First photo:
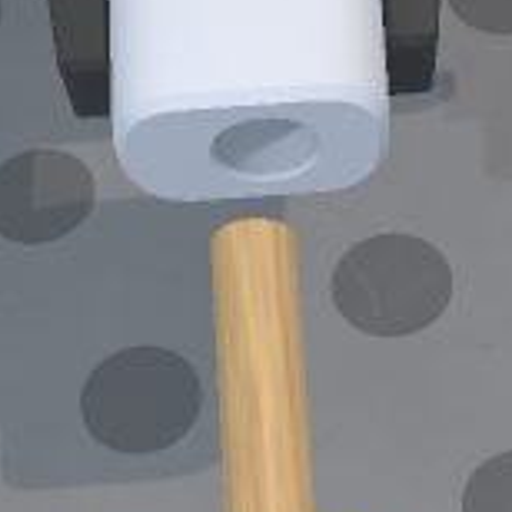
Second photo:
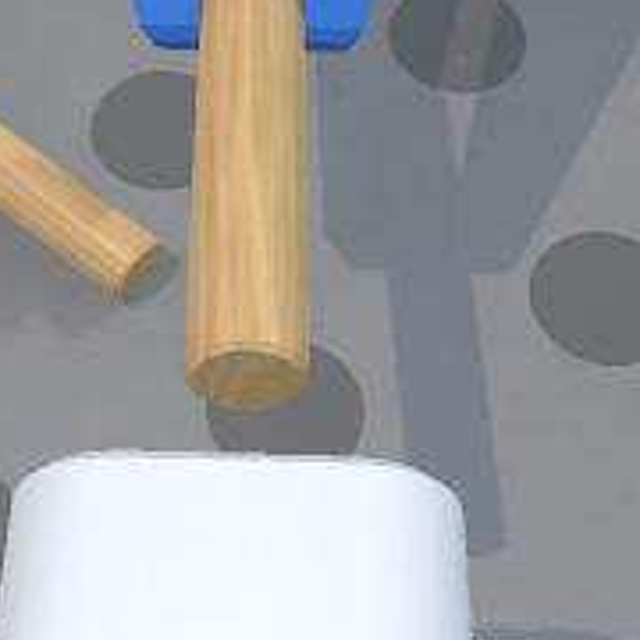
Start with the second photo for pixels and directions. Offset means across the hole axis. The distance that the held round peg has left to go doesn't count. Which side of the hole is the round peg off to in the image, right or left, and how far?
Right, 2.1 mm
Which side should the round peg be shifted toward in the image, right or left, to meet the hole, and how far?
Left, 2.1 mm
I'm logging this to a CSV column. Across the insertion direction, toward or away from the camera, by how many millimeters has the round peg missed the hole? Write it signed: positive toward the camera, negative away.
1.0
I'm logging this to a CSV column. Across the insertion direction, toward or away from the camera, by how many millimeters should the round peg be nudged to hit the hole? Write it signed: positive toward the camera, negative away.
-1.0
